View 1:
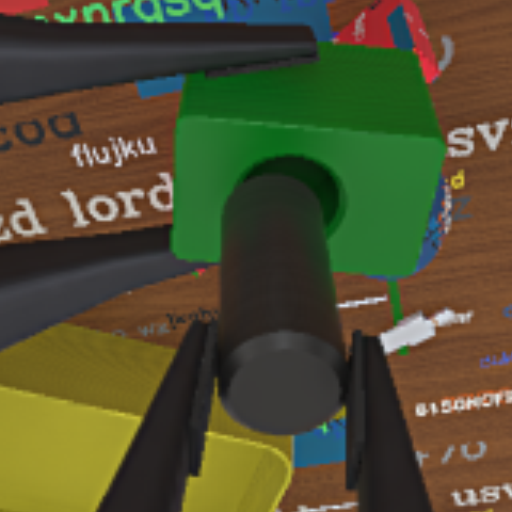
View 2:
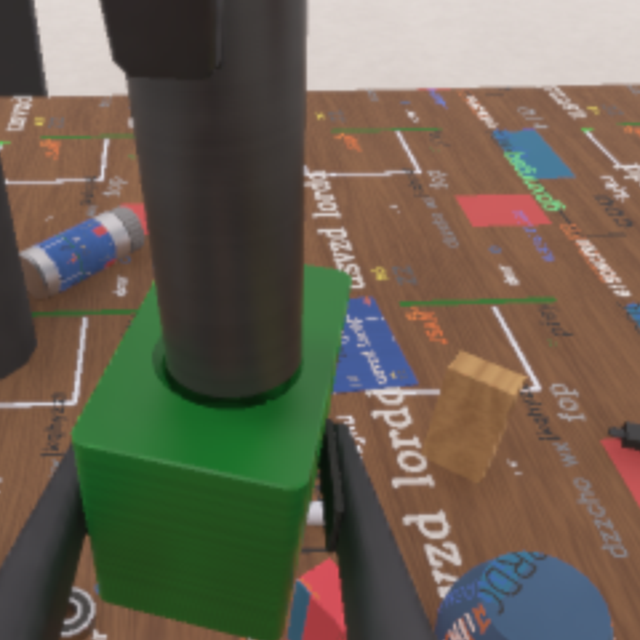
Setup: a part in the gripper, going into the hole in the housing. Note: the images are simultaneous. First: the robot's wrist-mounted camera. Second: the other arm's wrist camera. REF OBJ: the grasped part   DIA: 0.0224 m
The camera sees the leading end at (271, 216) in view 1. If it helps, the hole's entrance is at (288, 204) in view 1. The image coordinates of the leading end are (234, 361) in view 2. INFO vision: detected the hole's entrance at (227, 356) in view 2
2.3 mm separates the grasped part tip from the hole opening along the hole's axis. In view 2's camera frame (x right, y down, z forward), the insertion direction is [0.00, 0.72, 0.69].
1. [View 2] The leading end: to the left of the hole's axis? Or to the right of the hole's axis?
right
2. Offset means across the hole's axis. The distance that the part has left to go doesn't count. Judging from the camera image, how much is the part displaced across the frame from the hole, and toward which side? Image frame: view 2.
1.1 mm toward the right
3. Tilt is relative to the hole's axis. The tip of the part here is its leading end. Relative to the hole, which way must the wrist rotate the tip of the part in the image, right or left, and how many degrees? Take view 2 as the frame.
Left, 5 degrees
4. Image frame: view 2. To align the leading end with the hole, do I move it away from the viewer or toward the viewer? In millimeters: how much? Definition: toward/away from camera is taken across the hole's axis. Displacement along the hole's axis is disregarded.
4.0 mm away
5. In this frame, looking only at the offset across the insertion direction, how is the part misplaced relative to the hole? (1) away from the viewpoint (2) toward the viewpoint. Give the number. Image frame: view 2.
2
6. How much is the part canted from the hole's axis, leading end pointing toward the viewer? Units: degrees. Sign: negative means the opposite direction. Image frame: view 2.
3
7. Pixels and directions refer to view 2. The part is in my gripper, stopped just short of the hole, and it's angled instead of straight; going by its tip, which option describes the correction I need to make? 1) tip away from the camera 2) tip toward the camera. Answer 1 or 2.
1
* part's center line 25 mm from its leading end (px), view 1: (276, 276)
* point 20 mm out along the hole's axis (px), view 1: (290, 257)
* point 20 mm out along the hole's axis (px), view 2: (231, 256)
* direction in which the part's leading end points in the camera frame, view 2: [0.08, 0.75, 0.65]
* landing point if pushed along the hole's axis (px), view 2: (233, 372)
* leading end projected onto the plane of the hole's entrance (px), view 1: (271, 210)
